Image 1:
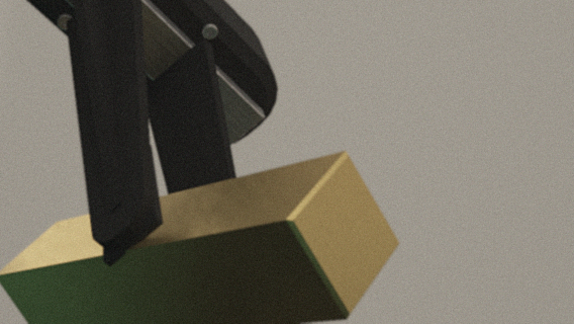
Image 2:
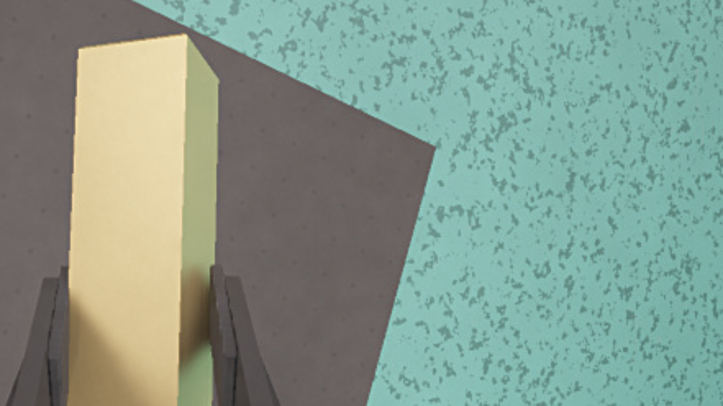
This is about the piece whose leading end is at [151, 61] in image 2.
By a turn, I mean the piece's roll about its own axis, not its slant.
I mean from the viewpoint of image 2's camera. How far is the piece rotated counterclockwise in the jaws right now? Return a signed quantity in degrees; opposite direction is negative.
+20

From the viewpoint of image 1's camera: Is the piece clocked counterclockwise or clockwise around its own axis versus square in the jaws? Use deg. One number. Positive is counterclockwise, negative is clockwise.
-20
